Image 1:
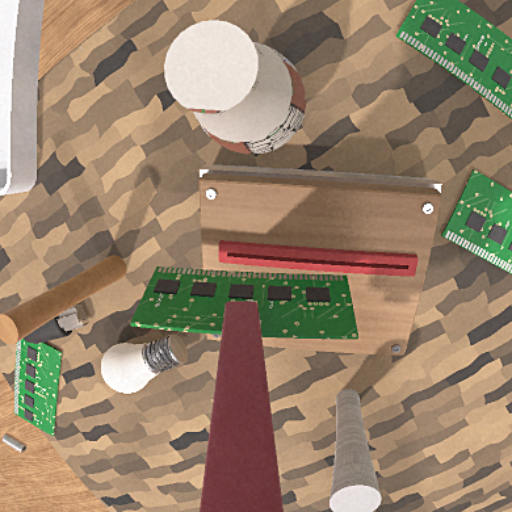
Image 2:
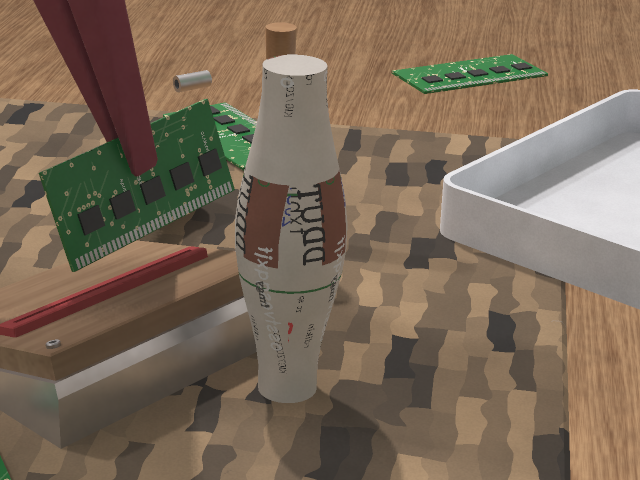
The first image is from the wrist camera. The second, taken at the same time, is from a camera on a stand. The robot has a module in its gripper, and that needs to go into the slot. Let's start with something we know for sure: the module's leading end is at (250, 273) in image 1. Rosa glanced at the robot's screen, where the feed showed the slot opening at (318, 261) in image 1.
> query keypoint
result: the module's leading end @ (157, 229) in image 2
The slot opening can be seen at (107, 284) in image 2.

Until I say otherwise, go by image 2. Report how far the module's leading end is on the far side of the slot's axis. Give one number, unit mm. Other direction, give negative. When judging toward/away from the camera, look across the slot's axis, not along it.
16.7
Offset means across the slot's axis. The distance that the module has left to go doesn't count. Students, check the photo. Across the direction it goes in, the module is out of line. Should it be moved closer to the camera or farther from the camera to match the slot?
Closer
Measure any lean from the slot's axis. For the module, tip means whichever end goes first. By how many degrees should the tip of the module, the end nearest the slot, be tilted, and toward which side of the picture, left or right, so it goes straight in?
6° to the left
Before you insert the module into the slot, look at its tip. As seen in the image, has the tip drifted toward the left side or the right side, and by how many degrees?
The right side, 6 degrees
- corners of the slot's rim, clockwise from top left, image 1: (229, 252), (406, 265), (405, 269), (229, 256)
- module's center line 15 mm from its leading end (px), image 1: (247, 296)
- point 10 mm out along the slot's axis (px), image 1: (317, 274)
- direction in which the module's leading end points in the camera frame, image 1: [0.10, -0.42, 0.90]
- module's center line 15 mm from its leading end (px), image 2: (144, 189)
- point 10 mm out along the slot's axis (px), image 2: (101, 256)
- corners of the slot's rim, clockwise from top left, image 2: (15, 320), (186, 250), (190, 251), (19, 321)
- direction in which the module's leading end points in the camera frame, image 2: [0.26, 0.93, 0.27]
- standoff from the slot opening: 11.3 mm
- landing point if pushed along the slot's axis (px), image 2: (163, 259)
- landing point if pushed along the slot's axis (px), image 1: (254, 259)
